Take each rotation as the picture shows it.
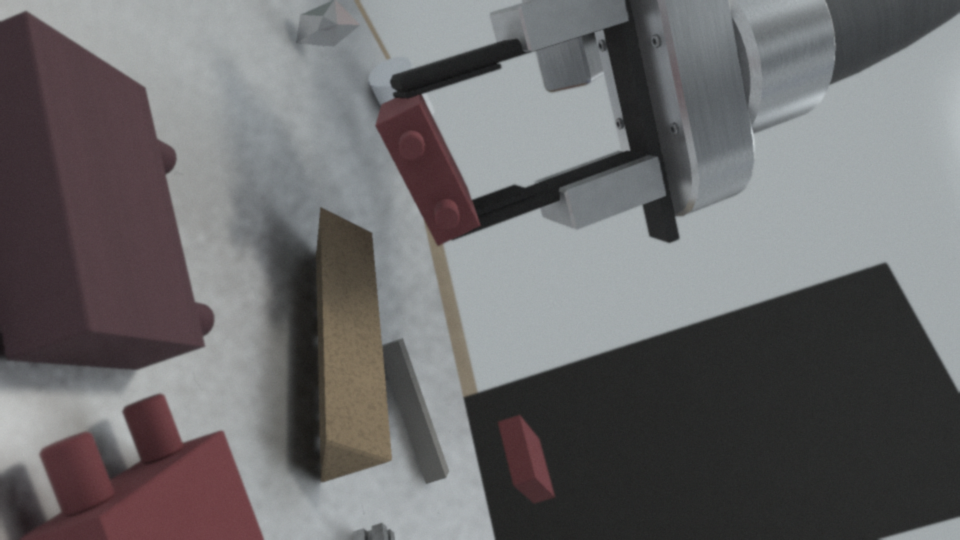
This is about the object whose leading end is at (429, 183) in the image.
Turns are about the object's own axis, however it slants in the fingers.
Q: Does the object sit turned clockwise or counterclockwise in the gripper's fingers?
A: counterclockwise

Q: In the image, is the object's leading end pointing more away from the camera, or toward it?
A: toward
